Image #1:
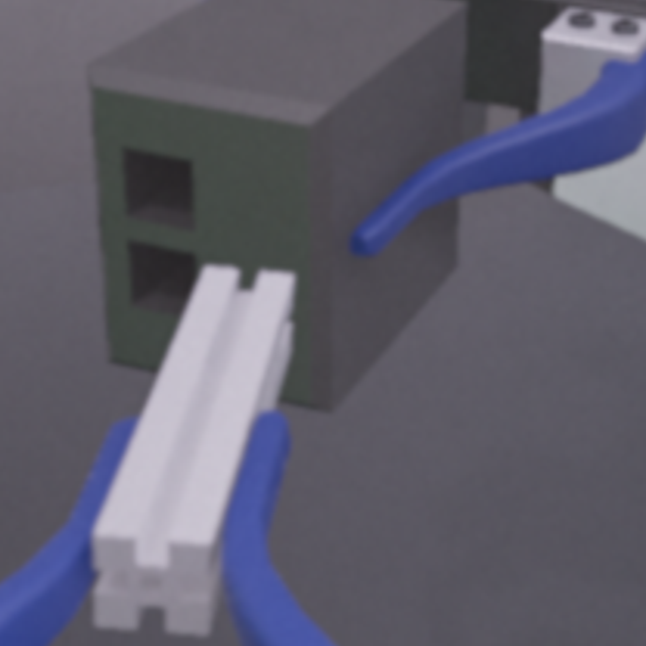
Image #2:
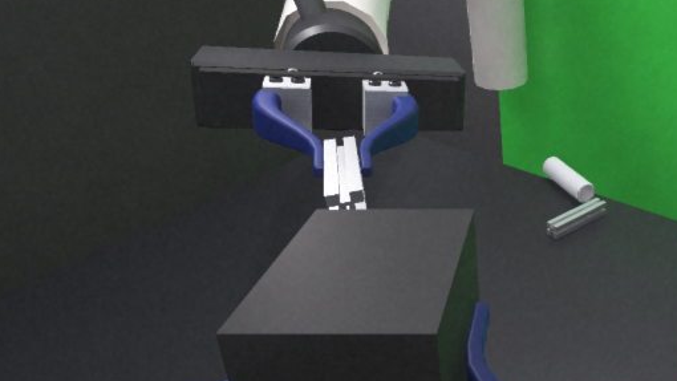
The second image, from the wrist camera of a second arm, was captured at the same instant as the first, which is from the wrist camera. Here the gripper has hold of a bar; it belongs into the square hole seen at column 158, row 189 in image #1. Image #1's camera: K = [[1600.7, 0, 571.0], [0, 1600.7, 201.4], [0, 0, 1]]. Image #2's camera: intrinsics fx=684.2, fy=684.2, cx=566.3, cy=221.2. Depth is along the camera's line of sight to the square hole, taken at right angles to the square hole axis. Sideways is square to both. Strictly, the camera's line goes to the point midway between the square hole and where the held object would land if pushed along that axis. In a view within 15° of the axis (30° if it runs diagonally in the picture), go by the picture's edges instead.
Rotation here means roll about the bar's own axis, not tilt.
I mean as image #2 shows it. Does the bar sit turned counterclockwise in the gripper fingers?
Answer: yes

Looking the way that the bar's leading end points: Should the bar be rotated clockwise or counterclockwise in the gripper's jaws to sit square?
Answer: counterclockwise

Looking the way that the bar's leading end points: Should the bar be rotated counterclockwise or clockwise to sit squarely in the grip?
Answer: counterclockwise

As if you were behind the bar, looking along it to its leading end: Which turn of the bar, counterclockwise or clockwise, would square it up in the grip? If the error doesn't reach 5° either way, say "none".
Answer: counterclockwise

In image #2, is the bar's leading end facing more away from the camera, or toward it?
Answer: toward
